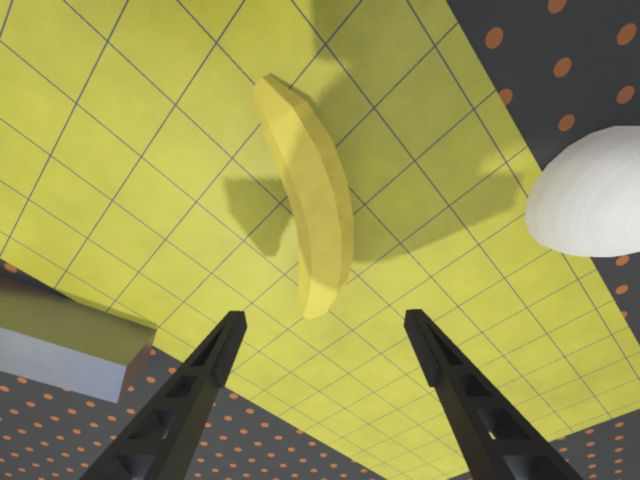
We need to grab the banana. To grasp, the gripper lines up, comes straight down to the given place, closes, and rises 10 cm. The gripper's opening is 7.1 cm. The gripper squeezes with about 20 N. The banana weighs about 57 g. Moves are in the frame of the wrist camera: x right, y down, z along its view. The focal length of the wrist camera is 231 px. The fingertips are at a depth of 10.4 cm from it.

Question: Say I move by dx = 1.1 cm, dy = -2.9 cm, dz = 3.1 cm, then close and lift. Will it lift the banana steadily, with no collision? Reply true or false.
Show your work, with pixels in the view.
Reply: Open fingertips: (282, 252) and (404, 250)
Their height above the table: 0.6 cm
Way in: clear.
The fingers overlap it by 2.0 cm from their tips.
Width at the pads: 2.9 cm
Once gripped, the pads press on it head-on.
Weight: about 57 g
Center of mass: (316, 223), 1.9 cm horizontally from the middle of where it's gripped
The pads can hold that.
Answer: true
